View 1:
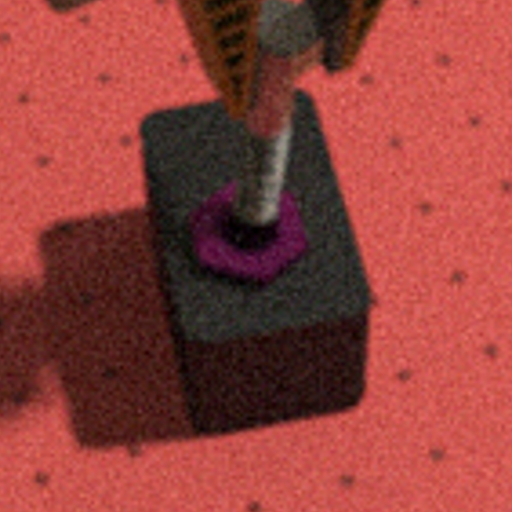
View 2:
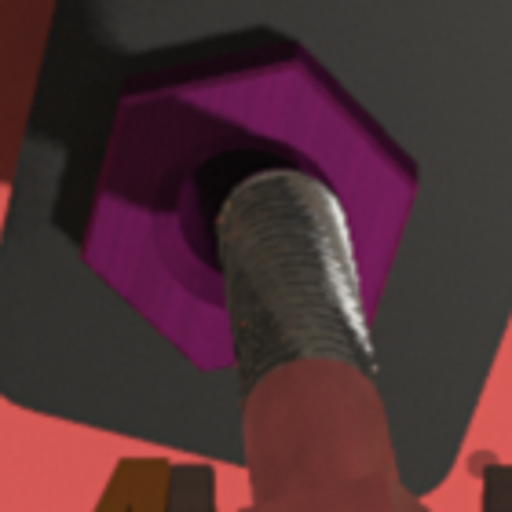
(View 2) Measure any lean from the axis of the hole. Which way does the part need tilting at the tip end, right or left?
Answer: Right

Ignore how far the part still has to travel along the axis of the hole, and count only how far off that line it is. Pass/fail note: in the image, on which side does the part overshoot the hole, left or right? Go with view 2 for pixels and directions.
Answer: Right

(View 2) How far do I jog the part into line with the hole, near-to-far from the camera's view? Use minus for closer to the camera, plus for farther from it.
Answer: +1.5 mm

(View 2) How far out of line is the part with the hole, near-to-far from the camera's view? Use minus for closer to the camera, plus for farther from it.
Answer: -1.5 mm

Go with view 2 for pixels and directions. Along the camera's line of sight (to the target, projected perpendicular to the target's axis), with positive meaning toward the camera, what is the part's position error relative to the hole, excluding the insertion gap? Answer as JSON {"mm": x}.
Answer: {"mm": 1.5}
